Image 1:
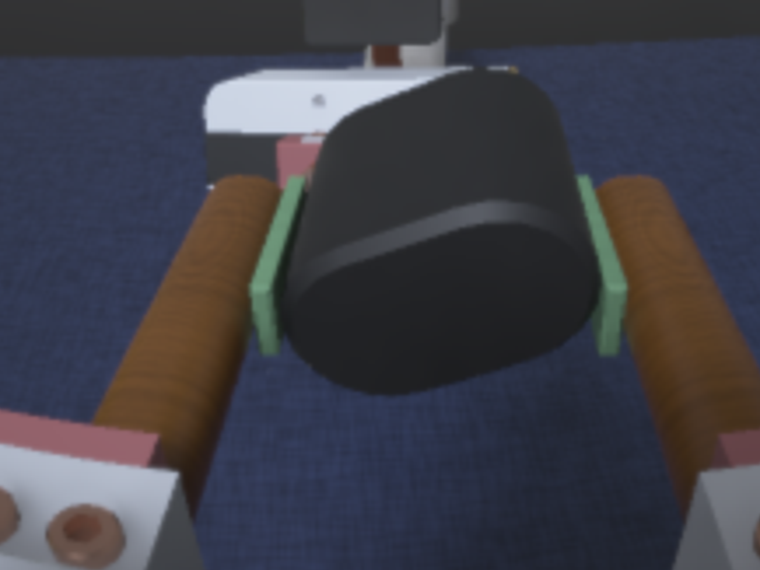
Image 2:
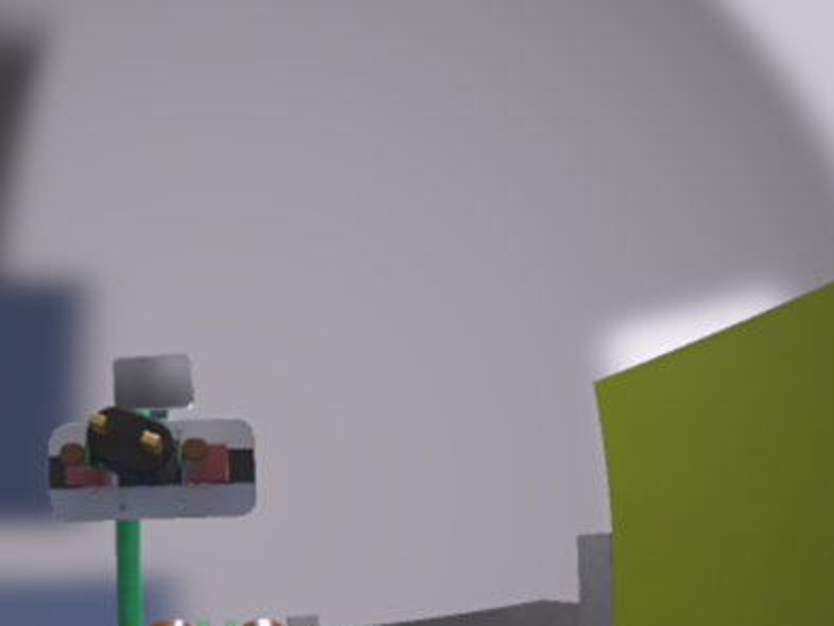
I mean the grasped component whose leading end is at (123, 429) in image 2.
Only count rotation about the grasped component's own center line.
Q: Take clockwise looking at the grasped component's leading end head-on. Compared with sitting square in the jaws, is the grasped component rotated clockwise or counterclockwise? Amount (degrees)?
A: clockwise, 23°

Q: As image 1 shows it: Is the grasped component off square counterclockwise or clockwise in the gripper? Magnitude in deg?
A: counterclockwise, 23°

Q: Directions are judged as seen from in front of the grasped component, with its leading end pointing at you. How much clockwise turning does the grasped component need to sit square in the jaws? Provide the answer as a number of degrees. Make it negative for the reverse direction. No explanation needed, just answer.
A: -23
